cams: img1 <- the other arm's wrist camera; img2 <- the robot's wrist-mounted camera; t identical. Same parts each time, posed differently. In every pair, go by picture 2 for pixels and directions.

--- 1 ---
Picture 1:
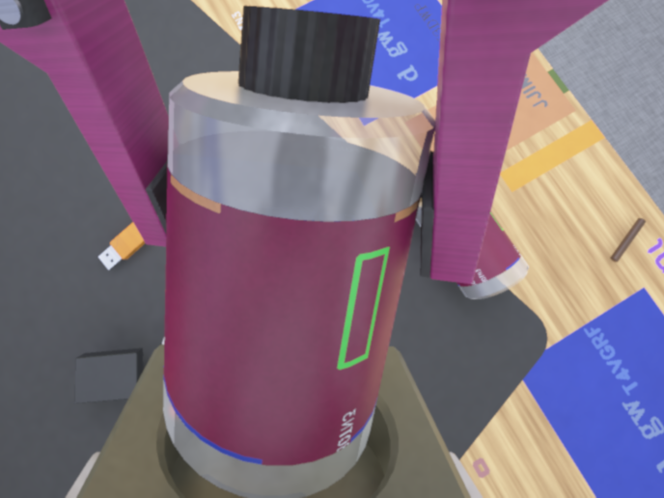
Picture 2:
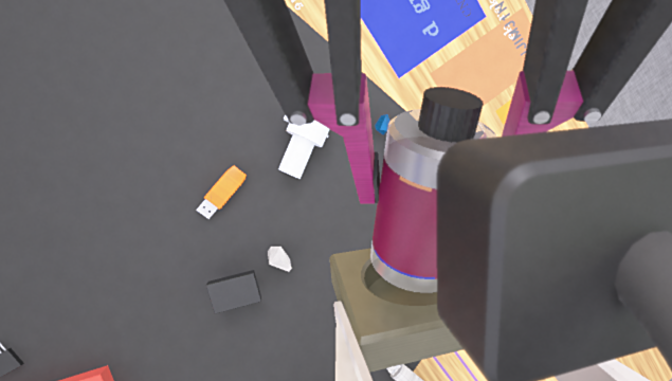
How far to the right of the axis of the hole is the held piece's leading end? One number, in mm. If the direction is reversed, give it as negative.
0.2

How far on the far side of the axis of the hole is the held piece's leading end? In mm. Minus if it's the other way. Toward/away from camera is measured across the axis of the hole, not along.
-6.4

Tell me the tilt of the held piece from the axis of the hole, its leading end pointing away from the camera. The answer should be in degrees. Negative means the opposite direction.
9

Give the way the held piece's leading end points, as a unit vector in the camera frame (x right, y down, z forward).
[-0.14, 0.79, 0.60]

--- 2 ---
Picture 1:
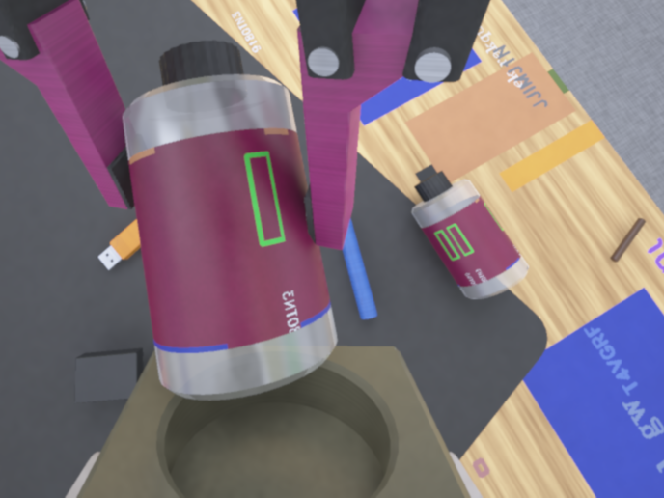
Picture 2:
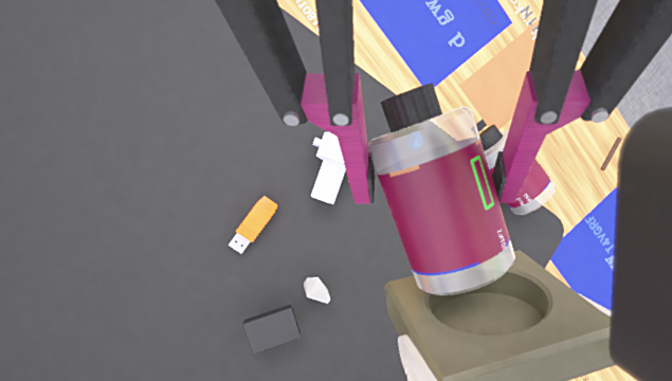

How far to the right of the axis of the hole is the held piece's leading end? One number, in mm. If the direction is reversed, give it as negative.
-8.4

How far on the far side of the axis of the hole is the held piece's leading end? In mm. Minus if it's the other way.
3.0

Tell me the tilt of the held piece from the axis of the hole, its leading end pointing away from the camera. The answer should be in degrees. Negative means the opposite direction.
-7

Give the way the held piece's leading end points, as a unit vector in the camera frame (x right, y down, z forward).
[0.33, 0.91, 0.24]

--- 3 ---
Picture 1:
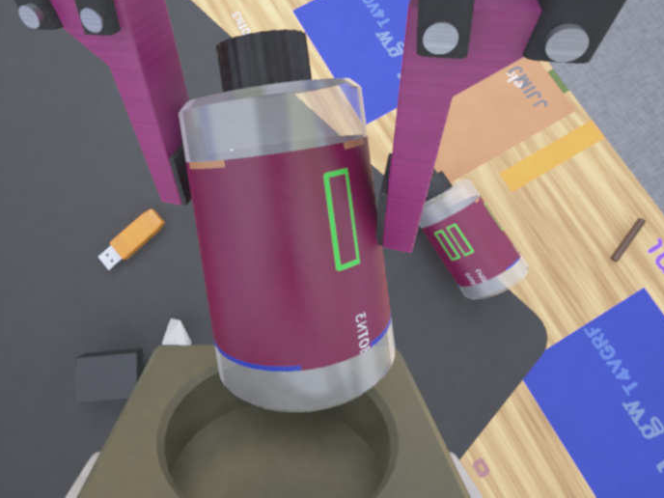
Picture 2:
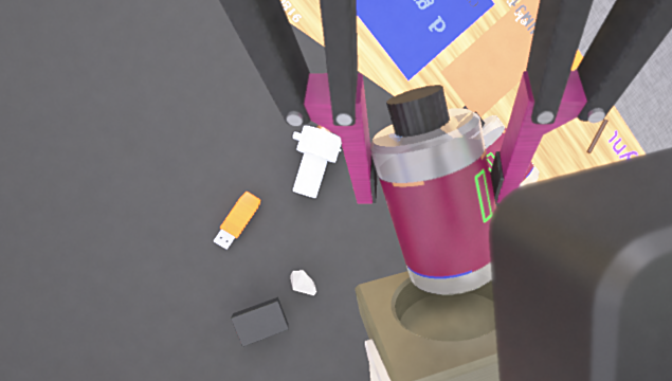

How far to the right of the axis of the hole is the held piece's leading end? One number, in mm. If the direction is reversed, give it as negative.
3.5

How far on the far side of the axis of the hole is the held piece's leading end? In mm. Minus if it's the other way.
10.4

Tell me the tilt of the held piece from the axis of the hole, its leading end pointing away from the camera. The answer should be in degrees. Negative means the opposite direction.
1

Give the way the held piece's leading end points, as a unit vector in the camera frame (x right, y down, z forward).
[0.27, 0.85, 0.46]

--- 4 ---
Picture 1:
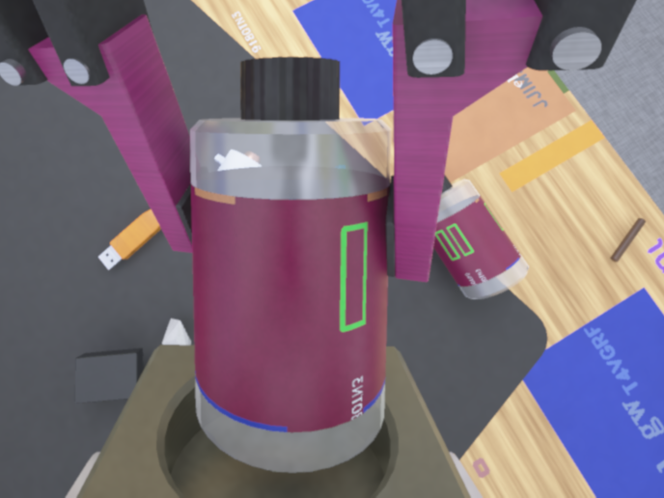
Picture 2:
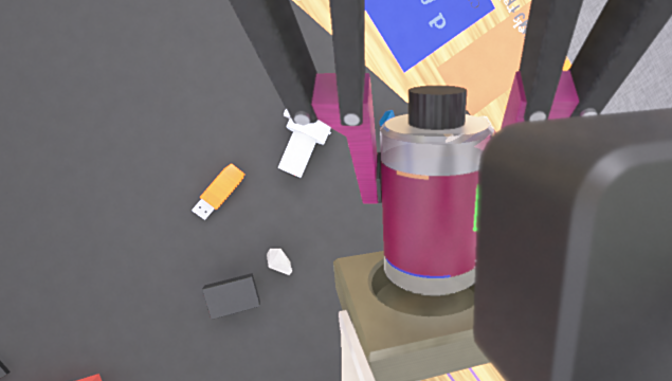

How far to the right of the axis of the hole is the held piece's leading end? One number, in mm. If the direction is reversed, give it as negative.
1.8

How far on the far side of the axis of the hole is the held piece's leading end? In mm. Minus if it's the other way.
3.0

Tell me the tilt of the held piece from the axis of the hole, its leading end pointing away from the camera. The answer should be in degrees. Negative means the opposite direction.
0

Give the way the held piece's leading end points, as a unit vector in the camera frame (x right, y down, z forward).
[0.01, 0.89, 0.46]

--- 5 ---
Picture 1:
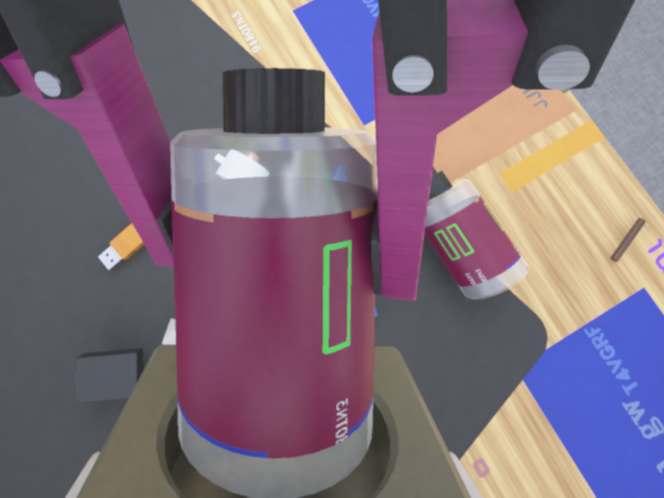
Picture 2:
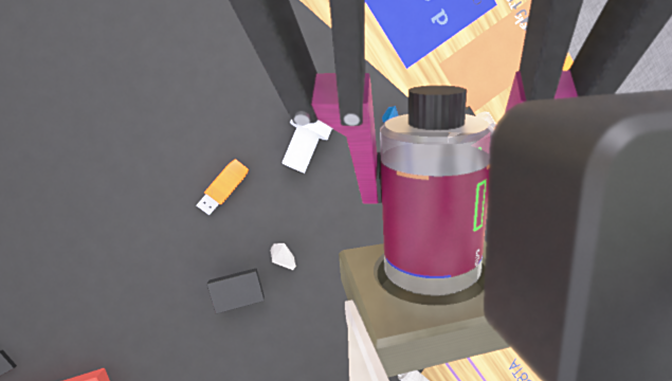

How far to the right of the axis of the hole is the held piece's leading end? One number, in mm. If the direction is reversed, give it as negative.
-0.1

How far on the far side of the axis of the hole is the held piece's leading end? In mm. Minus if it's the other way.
-1.0

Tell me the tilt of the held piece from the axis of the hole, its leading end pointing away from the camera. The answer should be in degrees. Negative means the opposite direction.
0

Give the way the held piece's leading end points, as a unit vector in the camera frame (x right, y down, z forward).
[0.02, 0.88, 0.47]
